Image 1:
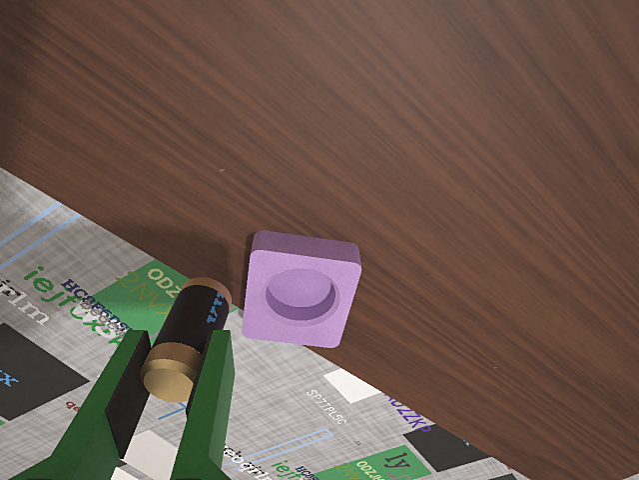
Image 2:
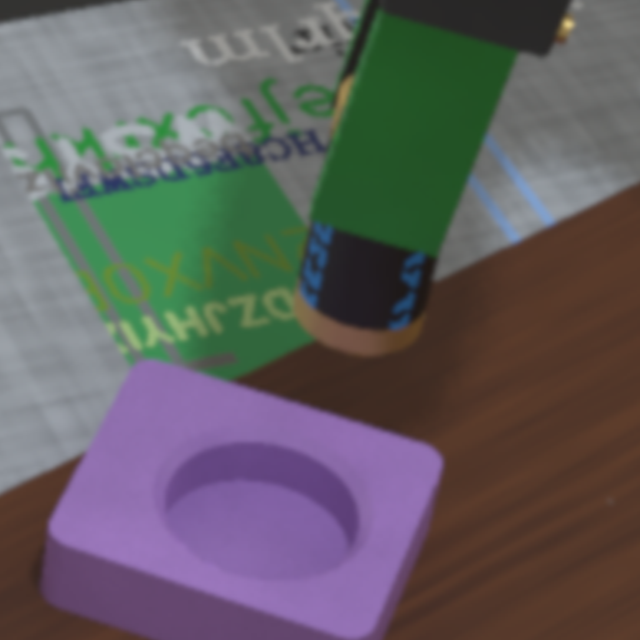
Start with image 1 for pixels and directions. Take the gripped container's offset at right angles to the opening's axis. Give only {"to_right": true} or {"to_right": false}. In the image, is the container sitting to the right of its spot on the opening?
{"to_right": false}
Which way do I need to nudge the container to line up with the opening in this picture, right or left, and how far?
Right, 38.6 mm
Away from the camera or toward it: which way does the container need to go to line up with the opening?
away
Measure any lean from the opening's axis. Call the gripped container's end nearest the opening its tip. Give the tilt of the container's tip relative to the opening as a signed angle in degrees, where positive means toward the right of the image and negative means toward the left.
+4.8°
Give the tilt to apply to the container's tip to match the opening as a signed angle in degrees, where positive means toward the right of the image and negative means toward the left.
-4.8°
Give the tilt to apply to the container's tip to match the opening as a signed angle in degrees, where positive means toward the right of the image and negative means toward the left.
-4.8°
